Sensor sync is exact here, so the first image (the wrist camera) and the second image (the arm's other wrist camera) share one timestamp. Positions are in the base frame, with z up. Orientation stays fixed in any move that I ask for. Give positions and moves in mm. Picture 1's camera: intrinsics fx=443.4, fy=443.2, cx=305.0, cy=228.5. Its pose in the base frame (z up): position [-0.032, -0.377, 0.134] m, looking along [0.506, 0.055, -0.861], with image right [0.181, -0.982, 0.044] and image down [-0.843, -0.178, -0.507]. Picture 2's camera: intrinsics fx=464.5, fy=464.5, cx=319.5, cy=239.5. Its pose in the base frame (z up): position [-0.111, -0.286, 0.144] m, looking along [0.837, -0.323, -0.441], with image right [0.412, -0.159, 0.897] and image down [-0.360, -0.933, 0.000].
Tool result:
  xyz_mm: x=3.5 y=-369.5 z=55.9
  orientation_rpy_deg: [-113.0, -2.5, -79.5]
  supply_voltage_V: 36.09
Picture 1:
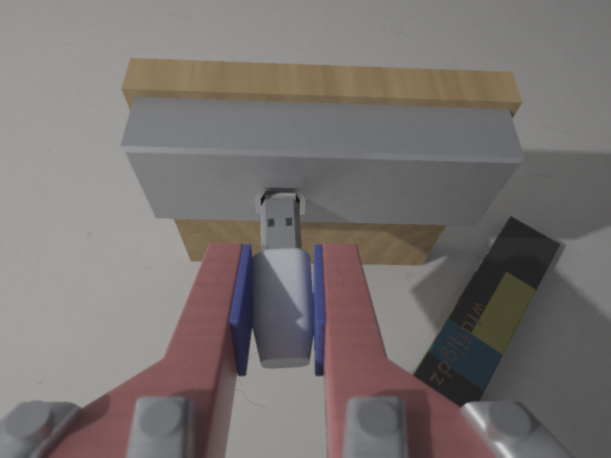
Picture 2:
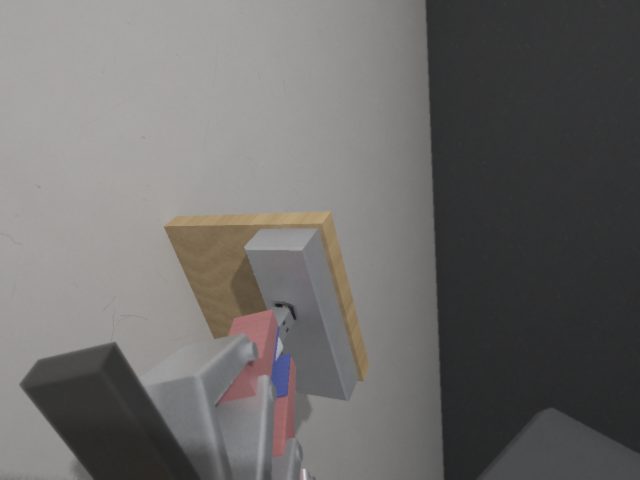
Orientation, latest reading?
[-113.0, -2.5, -79.5]
